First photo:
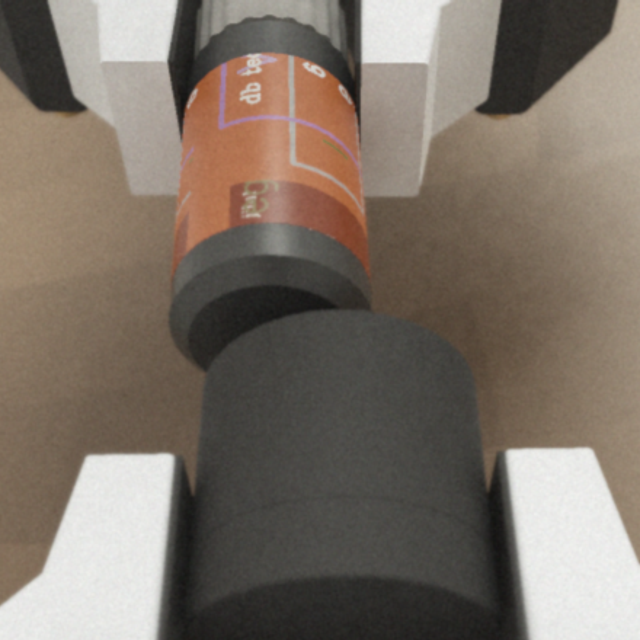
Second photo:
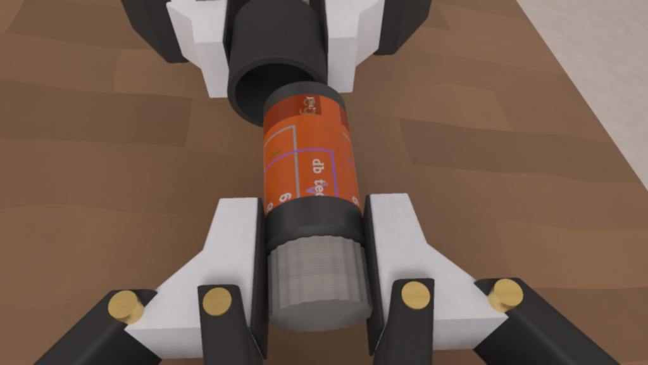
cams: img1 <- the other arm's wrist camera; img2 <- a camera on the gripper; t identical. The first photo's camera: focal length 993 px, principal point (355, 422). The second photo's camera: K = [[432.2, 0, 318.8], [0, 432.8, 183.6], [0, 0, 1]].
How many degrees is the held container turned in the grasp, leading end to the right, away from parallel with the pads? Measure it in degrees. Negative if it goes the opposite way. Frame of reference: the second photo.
-3

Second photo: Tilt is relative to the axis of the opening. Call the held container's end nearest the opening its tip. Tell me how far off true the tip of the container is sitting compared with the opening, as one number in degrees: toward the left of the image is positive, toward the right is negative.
2°

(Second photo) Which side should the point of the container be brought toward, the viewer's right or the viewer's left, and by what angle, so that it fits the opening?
The viewer's right, 2°

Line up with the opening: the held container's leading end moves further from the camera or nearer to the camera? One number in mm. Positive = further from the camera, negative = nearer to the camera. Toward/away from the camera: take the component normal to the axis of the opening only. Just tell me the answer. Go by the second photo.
2.1

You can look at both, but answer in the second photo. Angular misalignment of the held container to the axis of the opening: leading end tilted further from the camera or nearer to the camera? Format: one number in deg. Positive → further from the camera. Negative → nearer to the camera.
-1
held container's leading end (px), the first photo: (271, 342)
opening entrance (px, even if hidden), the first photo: (339, 396)
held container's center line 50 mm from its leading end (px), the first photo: (271, 48)
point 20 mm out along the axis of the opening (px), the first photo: (337, 251)
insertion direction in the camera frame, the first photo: [0.02, 0.82, -0.57]
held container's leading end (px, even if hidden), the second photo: (304, 106)
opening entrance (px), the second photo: (278, 96)
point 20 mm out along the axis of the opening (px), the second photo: (278, 156)
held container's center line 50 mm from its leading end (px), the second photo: (319, 296)
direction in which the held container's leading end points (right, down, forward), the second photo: [-0.08, -0.83, 0.55]
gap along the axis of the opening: 5.6 mm
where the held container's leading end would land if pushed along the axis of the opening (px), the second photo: (303, 90)
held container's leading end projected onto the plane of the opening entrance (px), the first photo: (270, 387)

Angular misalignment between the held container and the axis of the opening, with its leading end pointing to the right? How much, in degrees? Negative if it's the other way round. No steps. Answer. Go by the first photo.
2

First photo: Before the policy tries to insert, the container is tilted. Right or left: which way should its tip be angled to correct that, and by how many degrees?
Left, 2 degrees

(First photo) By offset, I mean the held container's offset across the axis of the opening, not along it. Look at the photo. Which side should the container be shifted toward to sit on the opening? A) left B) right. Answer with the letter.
B

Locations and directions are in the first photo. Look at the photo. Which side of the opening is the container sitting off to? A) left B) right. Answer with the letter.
A
